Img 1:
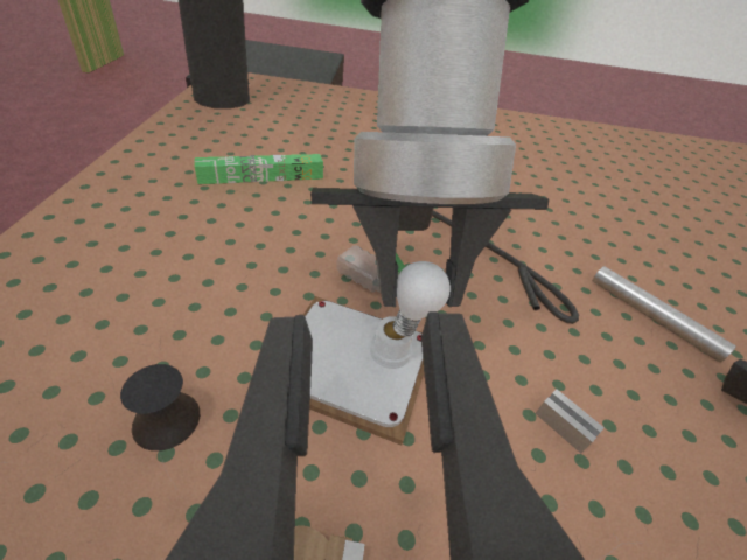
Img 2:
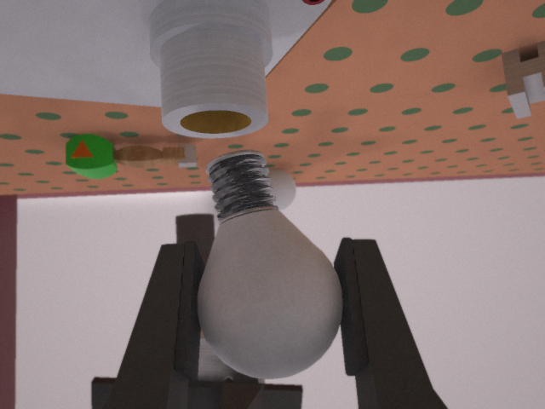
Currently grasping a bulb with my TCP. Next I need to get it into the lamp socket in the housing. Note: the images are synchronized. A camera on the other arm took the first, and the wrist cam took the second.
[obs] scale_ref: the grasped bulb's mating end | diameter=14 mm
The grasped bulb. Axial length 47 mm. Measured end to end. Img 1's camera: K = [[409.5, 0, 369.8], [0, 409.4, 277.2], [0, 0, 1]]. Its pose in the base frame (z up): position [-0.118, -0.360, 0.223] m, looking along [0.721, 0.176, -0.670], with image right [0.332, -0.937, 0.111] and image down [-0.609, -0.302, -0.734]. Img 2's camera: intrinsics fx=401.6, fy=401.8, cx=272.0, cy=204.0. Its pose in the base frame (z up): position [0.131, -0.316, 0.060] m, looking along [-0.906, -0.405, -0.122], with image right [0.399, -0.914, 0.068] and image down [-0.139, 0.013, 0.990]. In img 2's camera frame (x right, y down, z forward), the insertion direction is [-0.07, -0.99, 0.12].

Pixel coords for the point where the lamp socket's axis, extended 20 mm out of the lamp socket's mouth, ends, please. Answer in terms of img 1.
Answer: x=400, y=308

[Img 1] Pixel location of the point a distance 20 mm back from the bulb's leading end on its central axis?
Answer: x=415, y=304

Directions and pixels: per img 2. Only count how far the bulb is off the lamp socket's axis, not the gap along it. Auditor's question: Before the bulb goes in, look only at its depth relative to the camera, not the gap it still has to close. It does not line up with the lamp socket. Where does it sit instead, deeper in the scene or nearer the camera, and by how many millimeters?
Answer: Deeper in the scene, 4.9 mm

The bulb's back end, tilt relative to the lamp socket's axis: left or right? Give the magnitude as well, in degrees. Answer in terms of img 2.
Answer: Right, 10 degrees

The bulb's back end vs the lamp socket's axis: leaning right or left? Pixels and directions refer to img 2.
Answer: Right

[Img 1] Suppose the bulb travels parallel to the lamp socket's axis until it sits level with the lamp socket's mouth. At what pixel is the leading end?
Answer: x=401, y=336

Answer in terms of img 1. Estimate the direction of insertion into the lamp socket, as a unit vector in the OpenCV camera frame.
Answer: [-0.11, 0.73, 0.67]

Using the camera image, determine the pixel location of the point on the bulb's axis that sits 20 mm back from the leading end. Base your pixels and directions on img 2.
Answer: x=256, y=246

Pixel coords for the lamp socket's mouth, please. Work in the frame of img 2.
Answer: x=216, y=122

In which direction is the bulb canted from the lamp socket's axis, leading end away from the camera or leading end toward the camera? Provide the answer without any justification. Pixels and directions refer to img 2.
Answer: Away

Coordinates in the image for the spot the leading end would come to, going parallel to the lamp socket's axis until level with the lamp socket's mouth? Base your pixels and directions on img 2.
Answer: x=233, y=129

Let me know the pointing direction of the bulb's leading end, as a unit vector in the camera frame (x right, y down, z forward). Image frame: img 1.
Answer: [-0.28, 0.78, 0.56]

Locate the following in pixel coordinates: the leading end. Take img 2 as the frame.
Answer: x=235, y=161

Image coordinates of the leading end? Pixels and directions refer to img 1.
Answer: x=403, y=328

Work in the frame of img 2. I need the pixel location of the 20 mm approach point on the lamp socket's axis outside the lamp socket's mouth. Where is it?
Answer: x=221, y=215

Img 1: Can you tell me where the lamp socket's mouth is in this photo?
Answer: x=395, y=330

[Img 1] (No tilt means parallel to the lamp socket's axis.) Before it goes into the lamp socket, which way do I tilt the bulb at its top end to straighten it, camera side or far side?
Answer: Camera side

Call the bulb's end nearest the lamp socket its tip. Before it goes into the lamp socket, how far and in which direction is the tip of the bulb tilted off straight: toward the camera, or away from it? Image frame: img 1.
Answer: 9° toward the camera
